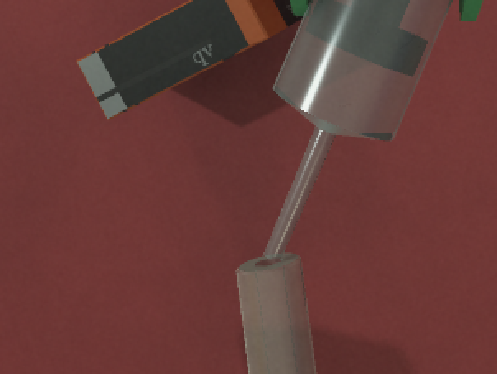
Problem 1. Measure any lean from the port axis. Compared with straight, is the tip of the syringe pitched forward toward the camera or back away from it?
The tip is pitched back away from the camera.
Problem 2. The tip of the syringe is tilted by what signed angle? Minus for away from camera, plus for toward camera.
-11°
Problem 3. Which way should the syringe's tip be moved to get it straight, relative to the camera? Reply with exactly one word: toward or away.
toward
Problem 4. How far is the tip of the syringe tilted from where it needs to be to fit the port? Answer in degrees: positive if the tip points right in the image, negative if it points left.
-30°
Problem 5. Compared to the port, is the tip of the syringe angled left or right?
Left.
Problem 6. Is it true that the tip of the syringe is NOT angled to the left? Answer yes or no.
no
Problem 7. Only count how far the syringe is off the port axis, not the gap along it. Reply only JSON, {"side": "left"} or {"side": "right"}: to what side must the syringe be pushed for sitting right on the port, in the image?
{"side": "left"}
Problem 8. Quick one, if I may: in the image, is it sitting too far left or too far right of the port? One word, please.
right
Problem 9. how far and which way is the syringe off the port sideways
0.6 mm right
